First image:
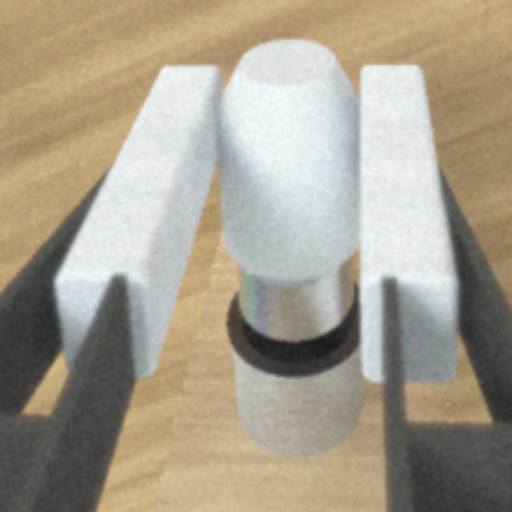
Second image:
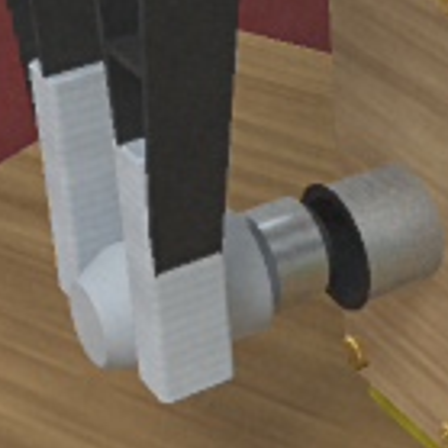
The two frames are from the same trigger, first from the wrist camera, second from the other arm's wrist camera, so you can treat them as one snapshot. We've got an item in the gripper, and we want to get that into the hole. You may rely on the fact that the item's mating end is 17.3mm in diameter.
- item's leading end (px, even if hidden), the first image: [296, 306]
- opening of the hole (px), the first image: [297, 314]
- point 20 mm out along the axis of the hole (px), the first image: [293, 201]
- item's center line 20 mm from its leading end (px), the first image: [292, 190]
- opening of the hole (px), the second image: [333, 247]
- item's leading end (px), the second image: [314, 241]
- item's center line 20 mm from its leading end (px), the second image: [206, 281]
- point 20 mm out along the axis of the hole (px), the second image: [228, 286]
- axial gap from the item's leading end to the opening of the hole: 3.5 mm
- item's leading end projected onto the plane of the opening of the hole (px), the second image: [332, 235]
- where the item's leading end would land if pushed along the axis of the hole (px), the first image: [297, 326]
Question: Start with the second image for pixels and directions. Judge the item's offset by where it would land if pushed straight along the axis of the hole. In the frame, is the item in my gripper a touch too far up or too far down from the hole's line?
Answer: up
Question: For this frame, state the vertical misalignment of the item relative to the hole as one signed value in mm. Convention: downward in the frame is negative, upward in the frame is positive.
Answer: +2.0 mm
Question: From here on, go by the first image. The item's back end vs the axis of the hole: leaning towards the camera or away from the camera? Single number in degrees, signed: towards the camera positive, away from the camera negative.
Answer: +0.2
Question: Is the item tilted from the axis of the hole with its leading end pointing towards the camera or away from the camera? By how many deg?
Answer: 0.2° away
